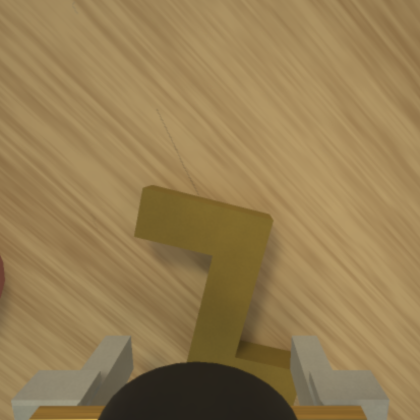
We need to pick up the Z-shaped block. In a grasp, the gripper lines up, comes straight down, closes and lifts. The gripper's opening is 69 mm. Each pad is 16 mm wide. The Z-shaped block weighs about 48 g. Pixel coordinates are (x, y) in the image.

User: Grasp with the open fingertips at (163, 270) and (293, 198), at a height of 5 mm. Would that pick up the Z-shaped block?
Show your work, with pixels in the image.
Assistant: Way in: clear.
The fingers overlap it by 11 mm from their tips.
Width at the pads: 41 mm
Once gripped, the pads press on it about 20° from head-on.
Weight: about 48 g
Center of mass: (224, 301), 33 mm horizontally from the middle of where it's gripped
The pads can hold that.
Answer: Yes
